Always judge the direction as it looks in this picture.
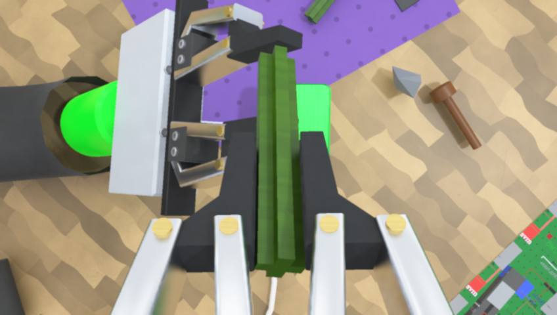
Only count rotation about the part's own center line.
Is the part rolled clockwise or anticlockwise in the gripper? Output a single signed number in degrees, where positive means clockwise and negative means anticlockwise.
+16
